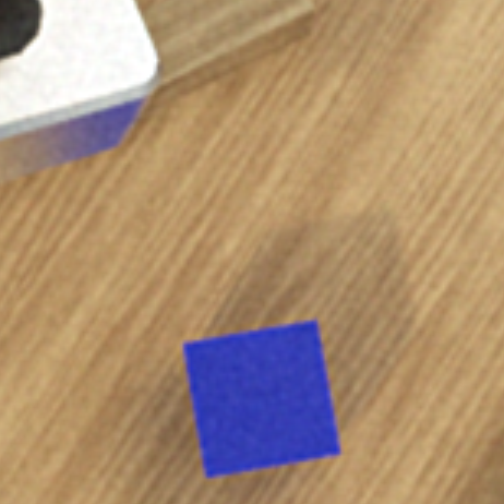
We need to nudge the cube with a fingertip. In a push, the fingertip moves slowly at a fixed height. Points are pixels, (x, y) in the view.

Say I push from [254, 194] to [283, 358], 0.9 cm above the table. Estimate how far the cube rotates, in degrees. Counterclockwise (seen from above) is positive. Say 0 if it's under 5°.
-16
